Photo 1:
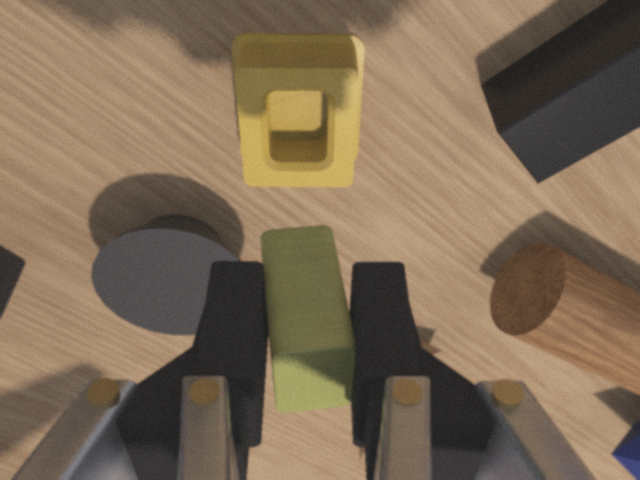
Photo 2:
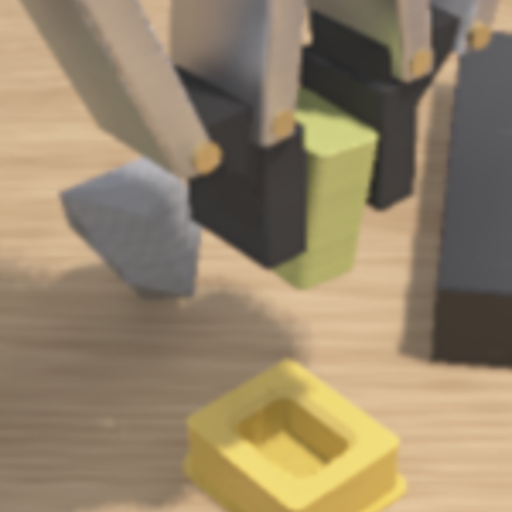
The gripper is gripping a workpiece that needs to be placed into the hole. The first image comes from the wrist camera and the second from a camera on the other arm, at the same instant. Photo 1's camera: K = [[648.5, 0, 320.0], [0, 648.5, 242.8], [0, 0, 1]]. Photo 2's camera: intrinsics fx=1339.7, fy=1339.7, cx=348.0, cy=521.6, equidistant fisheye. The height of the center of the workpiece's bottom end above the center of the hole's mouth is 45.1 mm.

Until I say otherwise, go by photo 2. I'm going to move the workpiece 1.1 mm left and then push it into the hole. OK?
Not yet. Swing the workpiece's rear end 8.0 deg left, pivoting on its leading end. Then make that move, and guide it straight in.
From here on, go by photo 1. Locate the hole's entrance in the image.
[297, 132]
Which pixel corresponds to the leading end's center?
[297, 260]
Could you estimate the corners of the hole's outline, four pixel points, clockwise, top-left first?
[265, 94], [328, 94], [327, 166], [269, 166]
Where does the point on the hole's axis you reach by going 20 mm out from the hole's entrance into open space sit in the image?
[296, 181]
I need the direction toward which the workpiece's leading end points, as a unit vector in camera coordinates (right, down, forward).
[-0.13, -0.74, 0.66]
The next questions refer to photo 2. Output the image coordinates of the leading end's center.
[292, 253]
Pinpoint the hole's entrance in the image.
[291, 430]
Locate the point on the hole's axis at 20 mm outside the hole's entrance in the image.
[289, 357]
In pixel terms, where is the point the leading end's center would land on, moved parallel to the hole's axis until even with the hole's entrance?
[296, 430]
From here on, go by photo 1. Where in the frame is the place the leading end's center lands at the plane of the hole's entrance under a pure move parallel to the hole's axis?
[301, 134]
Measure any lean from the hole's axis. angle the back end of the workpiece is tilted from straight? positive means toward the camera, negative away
-3.5°
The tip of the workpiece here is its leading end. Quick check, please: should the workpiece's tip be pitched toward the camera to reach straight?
No
